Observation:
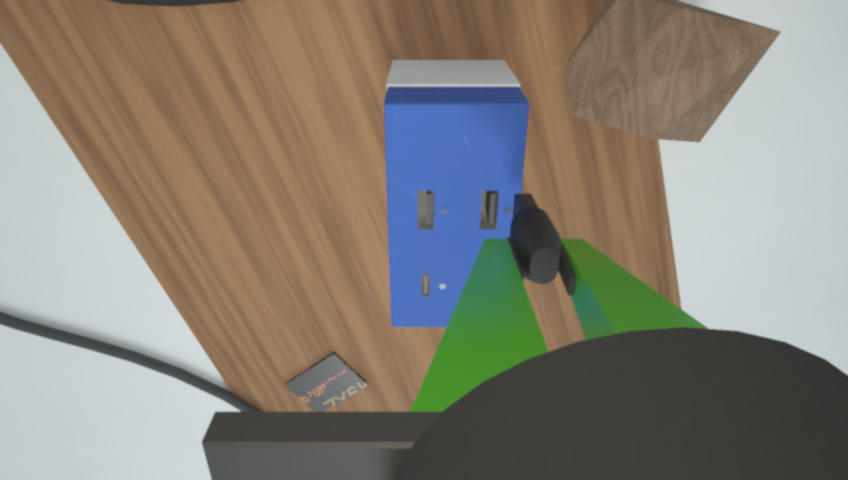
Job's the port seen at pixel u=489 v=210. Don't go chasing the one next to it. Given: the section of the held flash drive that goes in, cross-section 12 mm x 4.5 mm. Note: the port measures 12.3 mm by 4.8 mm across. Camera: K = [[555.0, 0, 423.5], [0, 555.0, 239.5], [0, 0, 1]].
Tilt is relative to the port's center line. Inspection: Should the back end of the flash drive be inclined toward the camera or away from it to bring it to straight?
The back end should be inclined 3° away from the camera.
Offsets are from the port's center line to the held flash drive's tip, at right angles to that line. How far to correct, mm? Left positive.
8.0 mm
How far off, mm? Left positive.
-8.0 mm
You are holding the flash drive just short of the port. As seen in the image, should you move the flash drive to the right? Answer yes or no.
No
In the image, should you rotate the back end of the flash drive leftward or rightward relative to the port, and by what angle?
Leftward, 2°
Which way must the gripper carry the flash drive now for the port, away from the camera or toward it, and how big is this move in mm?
Away from the camera, 1.9 mm.
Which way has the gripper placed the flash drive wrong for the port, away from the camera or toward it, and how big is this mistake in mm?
Toward the camera, 1.9 mm.
